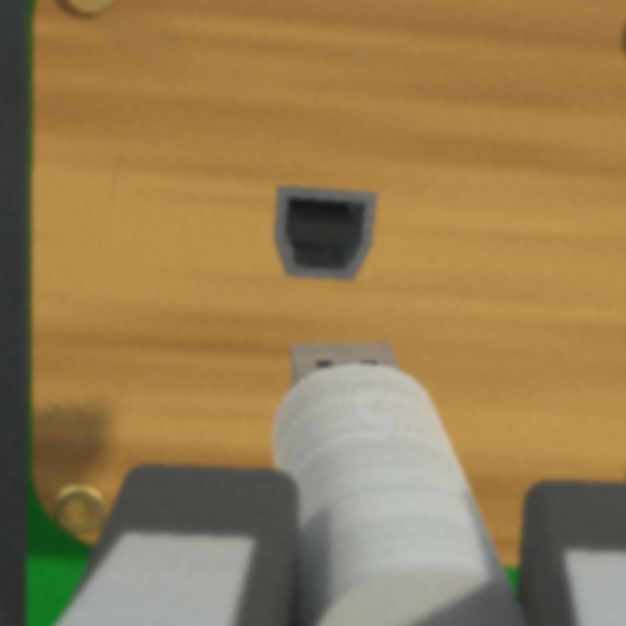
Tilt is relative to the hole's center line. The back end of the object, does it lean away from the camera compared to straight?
No
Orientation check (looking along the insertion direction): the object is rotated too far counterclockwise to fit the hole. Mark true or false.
True
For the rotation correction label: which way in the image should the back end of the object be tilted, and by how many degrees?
Left, 1.9°
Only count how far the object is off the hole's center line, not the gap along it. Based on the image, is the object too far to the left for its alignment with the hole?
Yes
